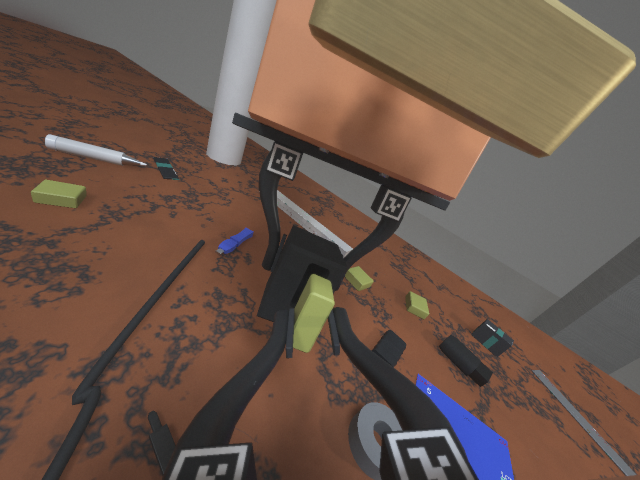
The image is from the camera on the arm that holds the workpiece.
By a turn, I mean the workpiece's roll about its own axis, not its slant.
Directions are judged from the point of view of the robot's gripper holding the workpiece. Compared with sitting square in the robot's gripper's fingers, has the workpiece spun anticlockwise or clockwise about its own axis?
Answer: Clockwise

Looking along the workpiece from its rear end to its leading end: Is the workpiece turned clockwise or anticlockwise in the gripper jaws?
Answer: Clockwise
